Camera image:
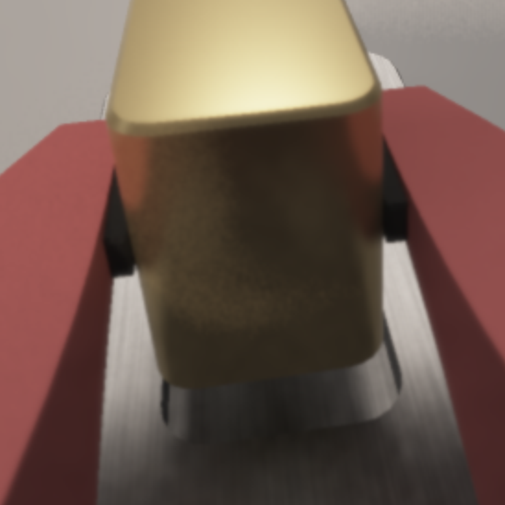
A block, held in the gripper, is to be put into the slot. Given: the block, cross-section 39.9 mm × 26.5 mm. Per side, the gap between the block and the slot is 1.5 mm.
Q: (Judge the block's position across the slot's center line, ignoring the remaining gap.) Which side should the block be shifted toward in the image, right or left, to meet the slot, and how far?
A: Right, 0.9 mm

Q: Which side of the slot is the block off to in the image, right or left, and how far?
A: Left, 0.9 mm
